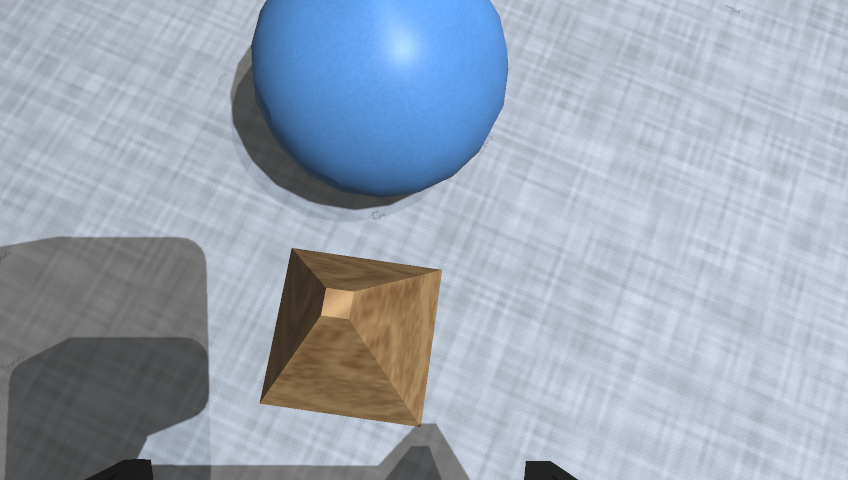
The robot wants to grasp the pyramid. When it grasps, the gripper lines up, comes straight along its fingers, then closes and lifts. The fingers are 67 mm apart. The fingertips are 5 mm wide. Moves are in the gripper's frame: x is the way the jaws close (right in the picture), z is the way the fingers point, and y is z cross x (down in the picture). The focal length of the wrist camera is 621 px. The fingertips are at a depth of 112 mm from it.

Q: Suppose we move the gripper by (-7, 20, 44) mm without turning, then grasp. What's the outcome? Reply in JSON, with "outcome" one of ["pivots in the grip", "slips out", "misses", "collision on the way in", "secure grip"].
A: {"outcome": "misses"}

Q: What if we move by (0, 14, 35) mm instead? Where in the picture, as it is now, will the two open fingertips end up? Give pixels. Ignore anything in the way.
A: (215, 417) and (493, 419)
